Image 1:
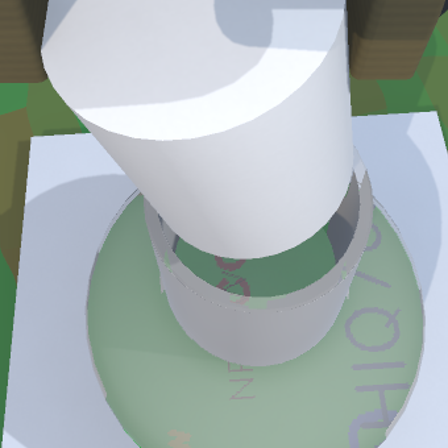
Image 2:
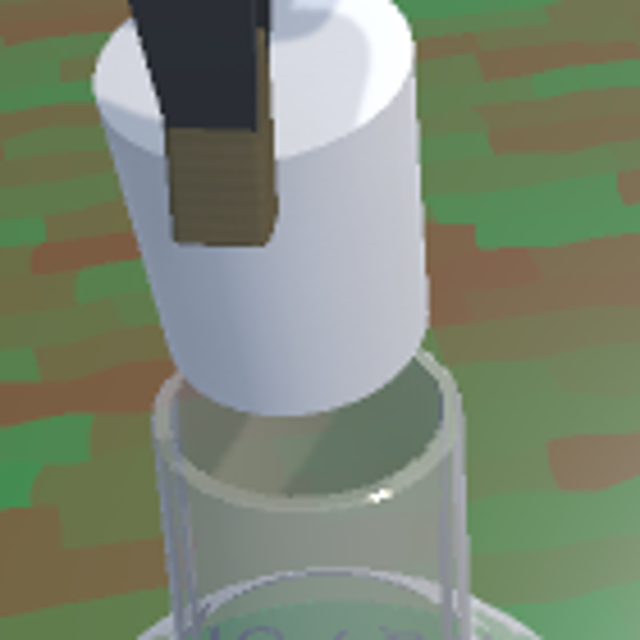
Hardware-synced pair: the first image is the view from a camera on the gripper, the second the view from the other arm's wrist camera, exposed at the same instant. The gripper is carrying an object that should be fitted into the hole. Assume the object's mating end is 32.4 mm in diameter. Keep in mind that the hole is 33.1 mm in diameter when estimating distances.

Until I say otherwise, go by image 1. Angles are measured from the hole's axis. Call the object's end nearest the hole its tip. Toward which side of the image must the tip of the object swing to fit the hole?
Left
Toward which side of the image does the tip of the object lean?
Right
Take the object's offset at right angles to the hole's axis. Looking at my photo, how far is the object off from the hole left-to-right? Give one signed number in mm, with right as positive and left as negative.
-1.6 mm
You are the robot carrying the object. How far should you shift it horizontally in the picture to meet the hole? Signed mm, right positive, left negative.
+1.6 mm
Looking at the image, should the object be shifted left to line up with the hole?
No
